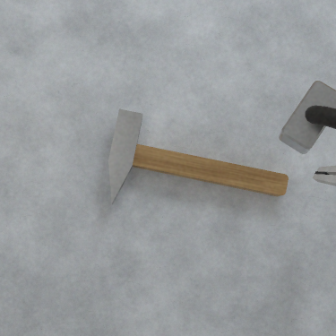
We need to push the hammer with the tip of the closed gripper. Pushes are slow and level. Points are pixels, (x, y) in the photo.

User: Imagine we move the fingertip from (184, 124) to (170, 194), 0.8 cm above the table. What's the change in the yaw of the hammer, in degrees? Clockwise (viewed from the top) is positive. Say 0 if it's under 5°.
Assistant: 41
